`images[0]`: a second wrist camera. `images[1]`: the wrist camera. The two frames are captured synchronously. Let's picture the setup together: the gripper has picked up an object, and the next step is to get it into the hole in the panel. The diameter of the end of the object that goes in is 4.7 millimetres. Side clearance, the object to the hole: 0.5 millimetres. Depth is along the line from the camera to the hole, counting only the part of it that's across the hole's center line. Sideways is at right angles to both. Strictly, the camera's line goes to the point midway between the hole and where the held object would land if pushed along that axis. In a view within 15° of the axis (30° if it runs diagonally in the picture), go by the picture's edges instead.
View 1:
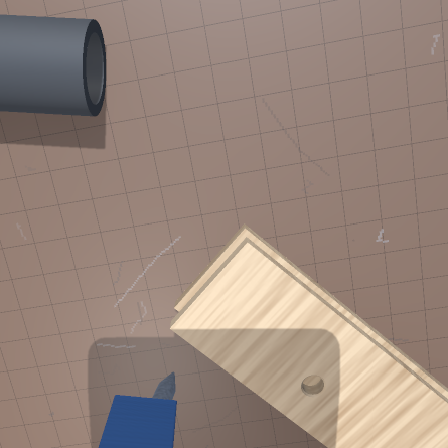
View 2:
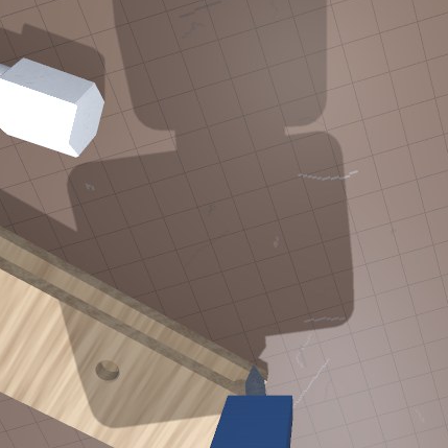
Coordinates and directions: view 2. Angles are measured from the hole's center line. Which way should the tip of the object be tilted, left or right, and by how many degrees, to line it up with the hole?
Right, 8 degrees
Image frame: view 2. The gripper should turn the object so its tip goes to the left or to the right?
So the tip goes to the right.
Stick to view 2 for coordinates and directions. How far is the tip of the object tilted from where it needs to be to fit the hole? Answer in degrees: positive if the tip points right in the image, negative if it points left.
-8°
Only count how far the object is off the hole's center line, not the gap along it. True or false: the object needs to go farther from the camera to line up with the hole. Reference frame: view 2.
True
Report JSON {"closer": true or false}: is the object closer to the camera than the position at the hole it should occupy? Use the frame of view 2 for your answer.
{"closer": true}
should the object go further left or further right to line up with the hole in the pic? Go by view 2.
further left
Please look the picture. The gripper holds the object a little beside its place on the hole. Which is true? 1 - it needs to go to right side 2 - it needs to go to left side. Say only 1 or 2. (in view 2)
2
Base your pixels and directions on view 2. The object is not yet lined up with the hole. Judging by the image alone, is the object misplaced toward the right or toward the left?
Toward the right
